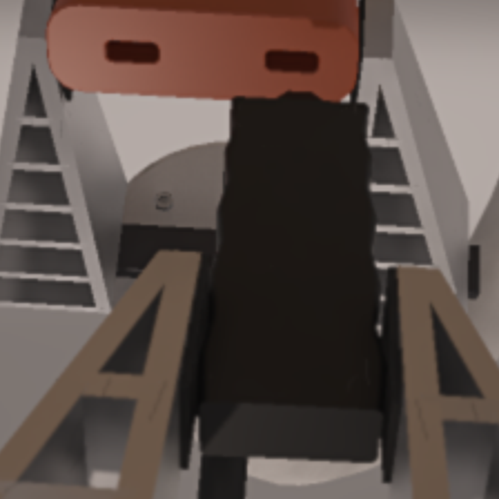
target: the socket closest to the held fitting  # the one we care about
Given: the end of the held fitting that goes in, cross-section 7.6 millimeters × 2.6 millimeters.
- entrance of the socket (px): (291, 61)
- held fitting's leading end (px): (299, 95)
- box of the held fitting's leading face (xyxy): [285, 90, 313, 100]
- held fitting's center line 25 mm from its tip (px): (297, 179)
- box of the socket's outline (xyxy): [264, 50, 318, 73]
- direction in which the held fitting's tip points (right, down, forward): [0.03, -0.54, 0.84]
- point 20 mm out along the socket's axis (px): (286, 124)
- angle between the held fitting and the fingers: 3°
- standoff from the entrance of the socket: 11.2 mm
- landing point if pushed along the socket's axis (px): (301, 61)

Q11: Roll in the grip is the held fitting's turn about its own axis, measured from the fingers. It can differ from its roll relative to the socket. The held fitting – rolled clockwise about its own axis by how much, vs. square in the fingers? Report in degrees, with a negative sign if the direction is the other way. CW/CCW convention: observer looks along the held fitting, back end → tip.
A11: 0

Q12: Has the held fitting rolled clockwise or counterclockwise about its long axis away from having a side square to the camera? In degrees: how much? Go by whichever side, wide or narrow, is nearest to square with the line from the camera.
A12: 2° clockwise

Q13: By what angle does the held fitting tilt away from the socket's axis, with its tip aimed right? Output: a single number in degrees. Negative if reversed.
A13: -1

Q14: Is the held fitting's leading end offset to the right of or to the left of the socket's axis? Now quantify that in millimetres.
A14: 1.7 mm right

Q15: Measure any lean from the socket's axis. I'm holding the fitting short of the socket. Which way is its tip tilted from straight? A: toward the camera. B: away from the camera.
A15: B
